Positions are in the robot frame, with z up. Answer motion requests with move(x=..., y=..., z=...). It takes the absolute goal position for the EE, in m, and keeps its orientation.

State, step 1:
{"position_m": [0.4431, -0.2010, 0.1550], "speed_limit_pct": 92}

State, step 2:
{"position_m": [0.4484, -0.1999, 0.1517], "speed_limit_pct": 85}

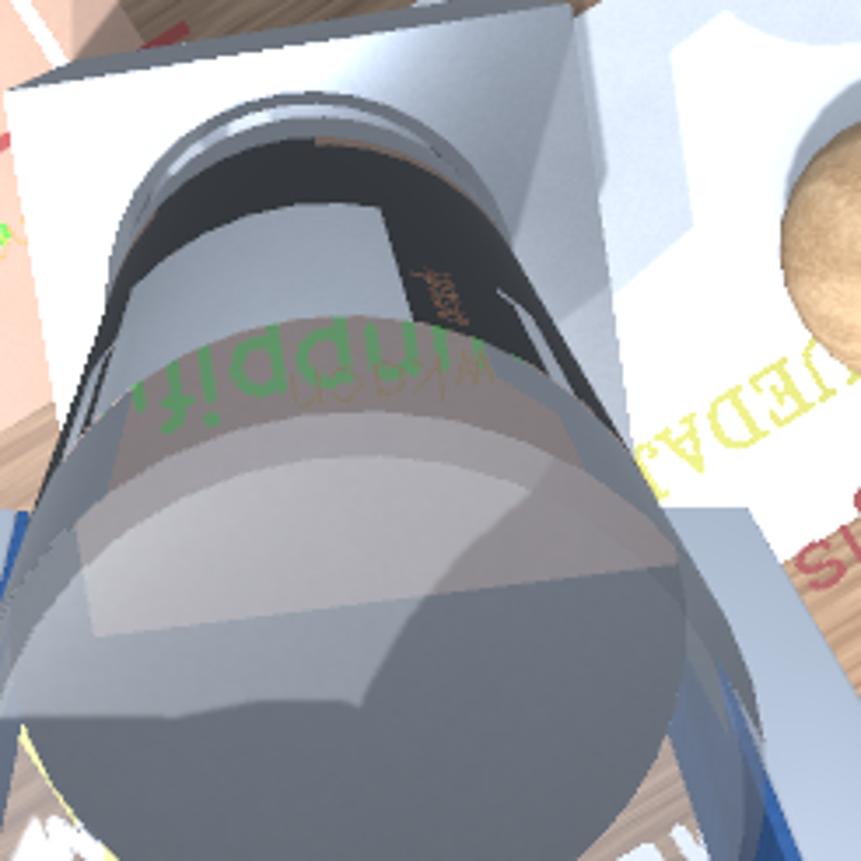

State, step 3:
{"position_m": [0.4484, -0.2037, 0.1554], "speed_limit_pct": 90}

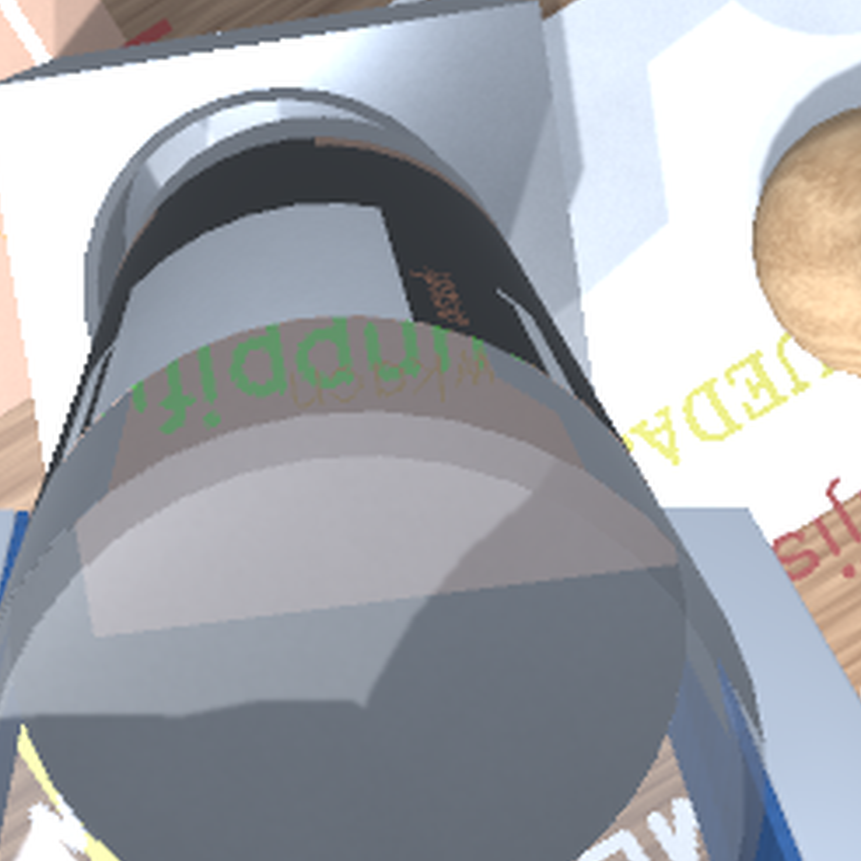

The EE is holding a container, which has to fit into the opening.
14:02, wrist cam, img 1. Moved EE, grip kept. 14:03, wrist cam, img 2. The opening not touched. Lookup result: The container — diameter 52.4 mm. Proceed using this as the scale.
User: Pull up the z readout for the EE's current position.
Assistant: 0.1554 m
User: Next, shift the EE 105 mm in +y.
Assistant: move(x=0.4484, y=-0.0987, z=0.1554)
